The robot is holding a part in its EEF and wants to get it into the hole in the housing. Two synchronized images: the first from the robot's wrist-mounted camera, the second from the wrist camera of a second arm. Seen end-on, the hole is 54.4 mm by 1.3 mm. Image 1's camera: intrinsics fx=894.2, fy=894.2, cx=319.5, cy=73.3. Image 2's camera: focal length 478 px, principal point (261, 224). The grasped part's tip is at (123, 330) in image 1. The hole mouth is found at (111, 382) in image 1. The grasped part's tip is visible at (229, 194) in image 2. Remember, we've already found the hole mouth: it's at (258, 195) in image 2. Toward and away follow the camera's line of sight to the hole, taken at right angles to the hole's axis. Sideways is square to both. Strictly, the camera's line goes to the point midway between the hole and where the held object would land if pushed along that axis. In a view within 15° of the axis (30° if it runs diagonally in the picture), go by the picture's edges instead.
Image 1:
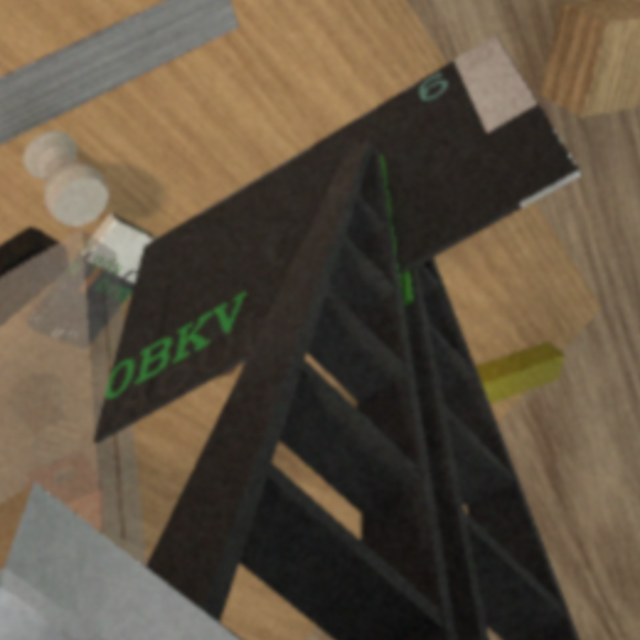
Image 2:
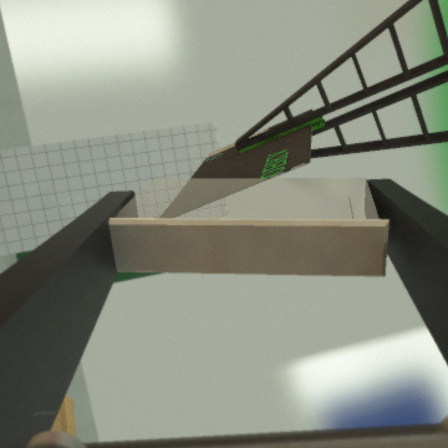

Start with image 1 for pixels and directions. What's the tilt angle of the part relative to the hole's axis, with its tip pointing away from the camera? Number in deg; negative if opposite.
1
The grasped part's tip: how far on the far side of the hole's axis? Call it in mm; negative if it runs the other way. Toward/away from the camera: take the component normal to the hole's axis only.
6.2
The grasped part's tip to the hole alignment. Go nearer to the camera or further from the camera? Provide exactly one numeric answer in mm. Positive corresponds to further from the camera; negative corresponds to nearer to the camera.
-6.2
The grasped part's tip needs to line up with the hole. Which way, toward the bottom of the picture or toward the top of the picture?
down
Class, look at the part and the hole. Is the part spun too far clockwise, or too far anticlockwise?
clockwise
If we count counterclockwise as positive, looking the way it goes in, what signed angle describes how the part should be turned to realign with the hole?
22°
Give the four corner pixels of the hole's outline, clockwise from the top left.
(99, 262), (103, 265), (125, 534), (120, 532)
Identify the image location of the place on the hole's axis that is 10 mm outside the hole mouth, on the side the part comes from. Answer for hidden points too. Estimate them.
(156, 357)
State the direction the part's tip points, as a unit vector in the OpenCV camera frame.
[-0.84, 0.52, 0.19]
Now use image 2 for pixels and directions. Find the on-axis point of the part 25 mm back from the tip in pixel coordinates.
(241, 170)
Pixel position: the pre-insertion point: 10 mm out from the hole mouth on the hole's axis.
(261, 185)
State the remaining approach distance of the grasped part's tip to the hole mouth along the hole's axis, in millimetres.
3.1 mm
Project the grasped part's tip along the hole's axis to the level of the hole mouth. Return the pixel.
(227, 197)
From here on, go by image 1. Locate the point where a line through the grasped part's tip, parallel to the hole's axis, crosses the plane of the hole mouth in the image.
(109, 338)
